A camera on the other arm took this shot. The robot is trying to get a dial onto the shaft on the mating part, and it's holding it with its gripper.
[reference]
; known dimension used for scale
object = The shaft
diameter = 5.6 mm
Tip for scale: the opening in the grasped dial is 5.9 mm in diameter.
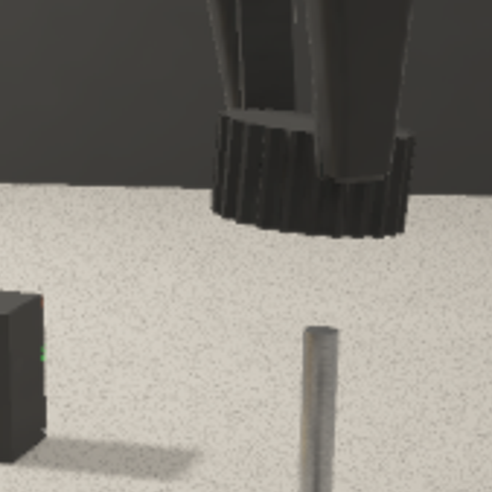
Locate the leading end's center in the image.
(307, 219)
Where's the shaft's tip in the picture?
(321, 330)
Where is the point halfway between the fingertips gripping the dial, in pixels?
(306, 161)
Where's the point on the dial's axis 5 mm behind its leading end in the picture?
(311, 186)
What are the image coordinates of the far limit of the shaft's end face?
(321, 325)
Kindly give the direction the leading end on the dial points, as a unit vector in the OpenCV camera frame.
[-0.11, 0.94, 0.32]
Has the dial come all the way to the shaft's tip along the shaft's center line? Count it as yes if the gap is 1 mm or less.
no
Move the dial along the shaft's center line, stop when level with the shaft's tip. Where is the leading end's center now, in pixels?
(303, 330)
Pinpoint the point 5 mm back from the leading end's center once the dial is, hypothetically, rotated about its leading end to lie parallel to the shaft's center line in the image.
(309, 185)
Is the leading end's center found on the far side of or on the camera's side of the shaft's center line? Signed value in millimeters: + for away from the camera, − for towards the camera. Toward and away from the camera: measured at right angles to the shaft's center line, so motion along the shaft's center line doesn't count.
-0.5
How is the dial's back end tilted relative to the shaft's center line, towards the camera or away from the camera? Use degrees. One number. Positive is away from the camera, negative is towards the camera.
1
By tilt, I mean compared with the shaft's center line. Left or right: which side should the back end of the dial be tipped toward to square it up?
Left
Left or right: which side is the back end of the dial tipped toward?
Right
